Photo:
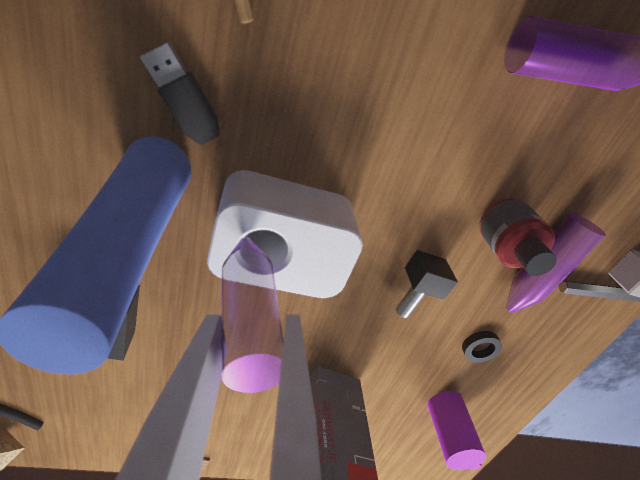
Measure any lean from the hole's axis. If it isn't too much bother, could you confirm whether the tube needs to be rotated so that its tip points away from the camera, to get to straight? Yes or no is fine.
Yes

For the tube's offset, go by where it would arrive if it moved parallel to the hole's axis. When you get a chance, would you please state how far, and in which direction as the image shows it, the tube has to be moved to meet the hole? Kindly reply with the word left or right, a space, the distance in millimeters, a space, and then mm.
right 8 mm

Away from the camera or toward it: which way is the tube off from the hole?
toward

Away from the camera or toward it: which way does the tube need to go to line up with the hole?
away

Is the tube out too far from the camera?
No

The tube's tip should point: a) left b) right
b

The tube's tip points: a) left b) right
a
